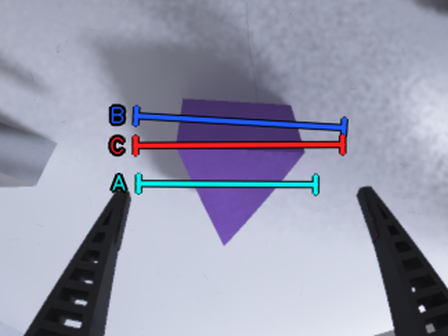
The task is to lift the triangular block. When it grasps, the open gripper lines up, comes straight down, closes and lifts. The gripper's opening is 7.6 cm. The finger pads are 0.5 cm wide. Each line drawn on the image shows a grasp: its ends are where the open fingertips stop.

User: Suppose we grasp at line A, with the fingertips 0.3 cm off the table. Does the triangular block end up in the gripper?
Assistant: Yes
